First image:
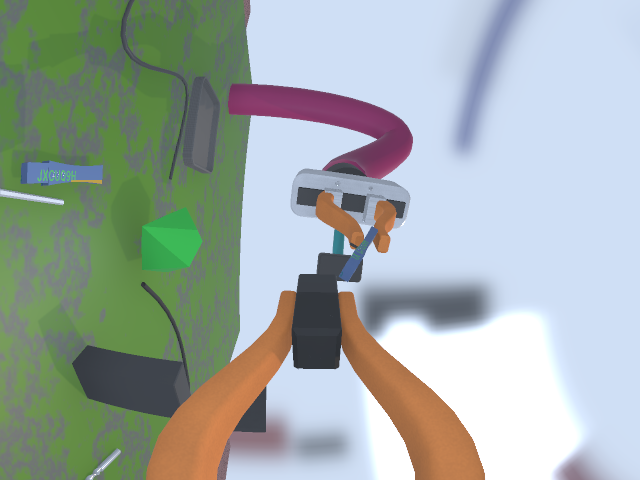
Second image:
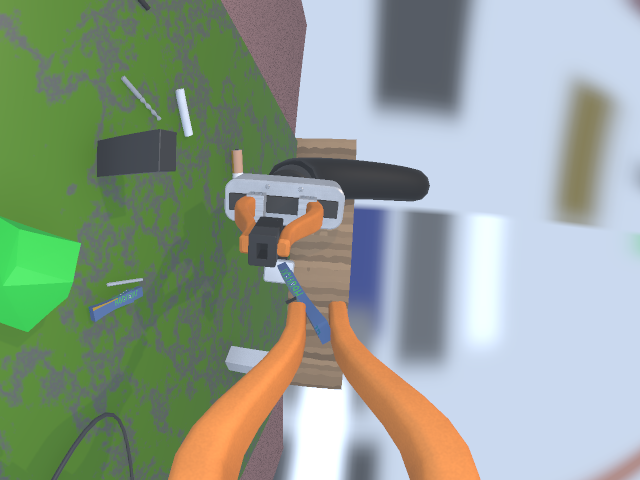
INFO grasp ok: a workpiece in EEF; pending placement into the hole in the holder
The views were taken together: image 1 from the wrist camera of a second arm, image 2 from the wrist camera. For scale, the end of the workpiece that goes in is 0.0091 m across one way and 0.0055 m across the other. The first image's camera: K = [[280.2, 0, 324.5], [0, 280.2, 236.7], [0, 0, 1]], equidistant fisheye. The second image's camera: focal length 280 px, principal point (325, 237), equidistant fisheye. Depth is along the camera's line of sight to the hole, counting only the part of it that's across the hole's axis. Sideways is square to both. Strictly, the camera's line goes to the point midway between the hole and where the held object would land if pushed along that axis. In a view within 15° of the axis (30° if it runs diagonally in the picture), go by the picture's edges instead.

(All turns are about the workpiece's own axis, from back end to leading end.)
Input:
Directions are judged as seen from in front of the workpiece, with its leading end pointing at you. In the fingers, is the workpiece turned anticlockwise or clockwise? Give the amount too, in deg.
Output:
clockwise, 17.7°
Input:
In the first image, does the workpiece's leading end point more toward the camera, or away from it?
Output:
toward
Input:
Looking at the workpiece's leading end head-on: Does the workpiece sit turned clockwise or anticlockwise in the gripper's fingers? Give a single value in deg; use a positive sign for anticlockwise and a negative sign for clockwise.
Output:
-17.7
